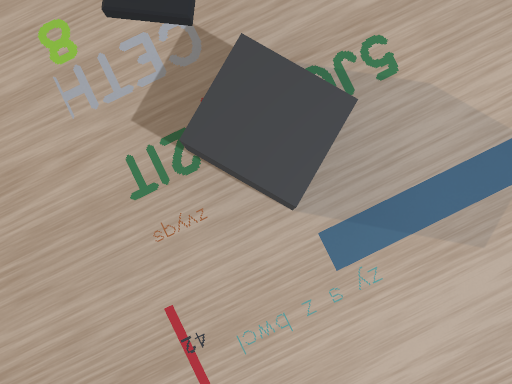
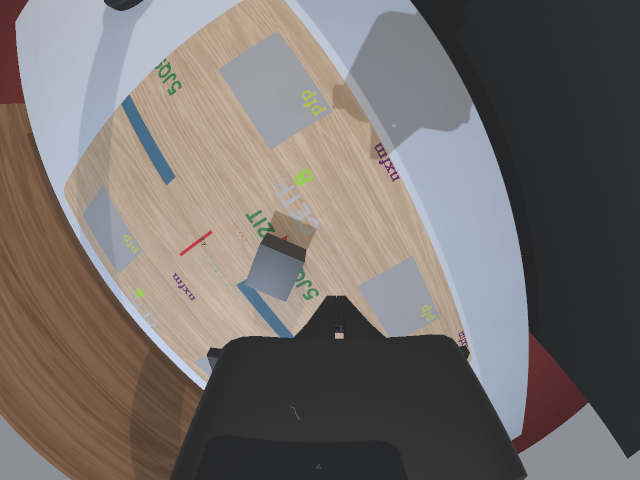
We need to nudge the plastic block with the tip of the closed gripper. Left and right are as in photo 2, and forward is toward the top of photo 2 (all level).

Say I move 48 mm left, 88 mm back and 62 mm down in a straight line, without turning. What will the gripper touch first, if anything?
Nothing
